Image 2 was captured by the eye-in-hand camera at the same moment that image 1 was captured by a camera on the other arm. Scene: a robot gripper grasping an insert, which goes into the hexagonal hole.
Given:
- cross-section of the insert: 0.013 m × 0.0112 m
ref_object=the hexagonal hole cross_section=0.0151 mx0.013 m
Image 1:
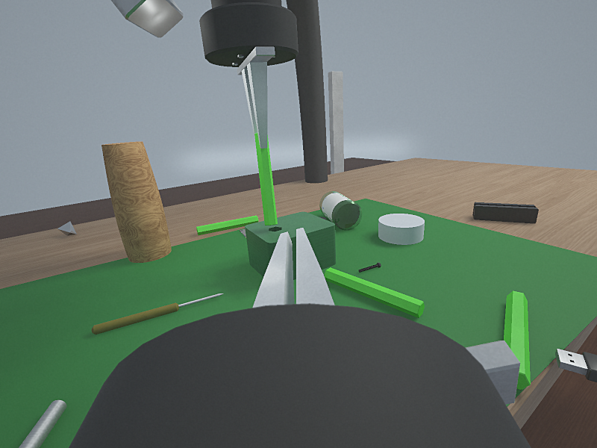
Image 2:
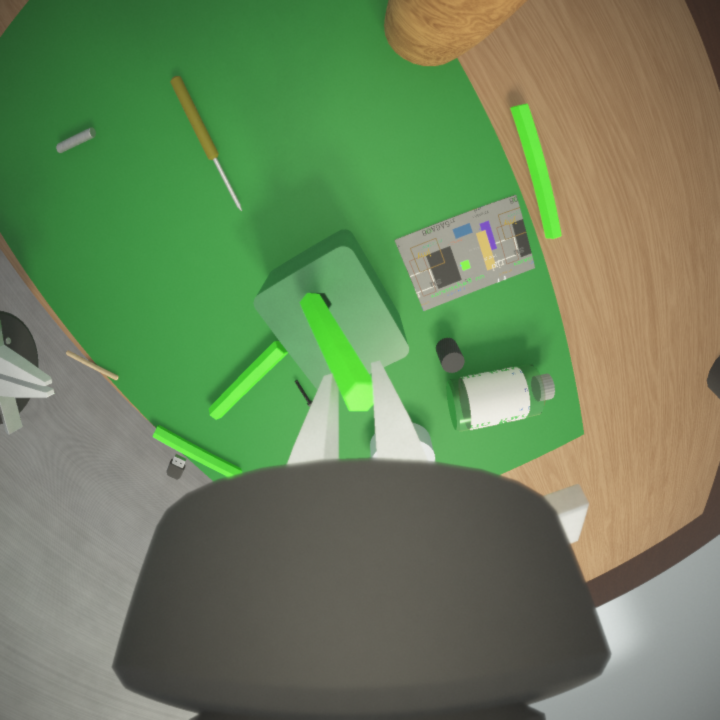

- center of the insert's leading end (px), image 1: [271, 224]
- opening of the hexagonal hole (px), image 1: [275, 228]
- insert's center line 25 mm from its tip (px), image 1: [268, 199]
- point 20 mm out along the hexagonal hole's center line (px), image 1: [273, 209]
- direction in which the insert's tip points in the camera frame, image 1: [0.11, 0.99, 0.06]
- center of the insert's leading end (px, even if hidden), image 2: [311, 303]
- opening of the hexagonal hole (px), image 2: [317, 304]
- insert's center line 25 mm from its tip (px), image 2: [320, 321]
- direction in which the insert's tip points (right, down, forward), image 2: [-0.30, -0.47, 0.83]
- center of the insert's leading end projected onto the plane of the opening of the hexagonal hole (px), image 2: [312, 299]
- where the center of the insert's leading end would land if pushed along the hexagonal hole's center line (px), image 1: [271, 230]

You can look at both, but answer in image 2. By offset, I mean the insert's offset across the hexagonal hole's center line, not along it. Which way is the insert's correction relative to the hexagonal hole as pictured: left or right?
Right

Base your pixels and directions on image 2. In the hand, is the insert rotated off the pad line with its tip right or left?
left

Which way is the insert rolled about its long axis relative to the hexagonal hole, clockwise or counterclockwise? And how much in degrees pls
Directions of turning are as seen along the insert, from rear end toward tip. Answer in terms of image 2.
12.1° clockwise

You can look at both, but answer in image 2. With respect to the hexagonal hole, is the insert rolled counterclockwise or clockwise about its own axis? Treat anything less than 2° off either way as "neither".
clockwise

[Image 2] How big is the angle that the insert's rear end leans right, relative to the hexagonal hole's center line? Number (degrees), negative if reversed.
14.8

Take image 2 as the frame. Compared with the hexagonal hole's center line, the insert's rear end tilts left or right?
right

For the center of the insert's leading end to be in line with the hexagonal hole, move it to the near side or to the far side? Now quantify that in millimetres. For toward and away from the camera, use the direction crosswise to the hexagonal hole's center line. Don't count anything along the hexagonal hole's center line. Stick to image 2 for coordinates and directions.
2 mm to the far side

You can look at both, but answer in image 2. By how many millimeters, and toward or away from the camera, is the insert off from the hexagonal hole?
2 mm toward the camera.

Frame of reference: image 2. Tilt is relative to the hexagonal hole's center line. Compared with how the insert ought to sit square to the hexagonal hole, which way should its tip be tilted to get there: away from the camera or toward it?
Toward it

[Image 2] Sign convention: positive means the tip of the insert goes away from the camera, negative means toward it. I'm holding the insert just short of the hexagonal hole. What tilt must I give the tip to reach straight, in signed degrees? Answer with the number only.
-5.9

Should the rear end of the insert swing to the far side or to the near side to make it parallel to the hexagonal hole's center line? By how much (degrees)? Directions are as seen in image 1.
15.9° to the near side

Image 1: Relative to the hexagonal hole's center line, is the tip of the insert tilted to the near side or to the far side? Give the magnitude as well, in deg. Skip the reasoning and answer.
15.9° to the near side
